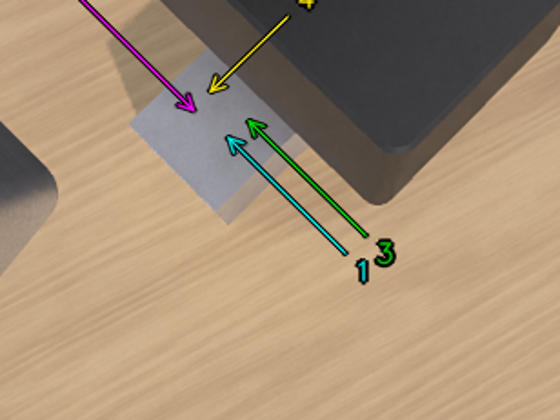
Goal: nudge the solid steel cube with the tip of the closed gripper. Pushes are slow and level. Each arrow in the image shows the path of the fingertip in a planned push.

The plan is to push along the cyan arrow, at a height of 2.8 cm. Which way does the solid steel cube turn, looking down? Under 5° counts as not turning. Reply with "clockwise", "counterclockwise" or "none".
none
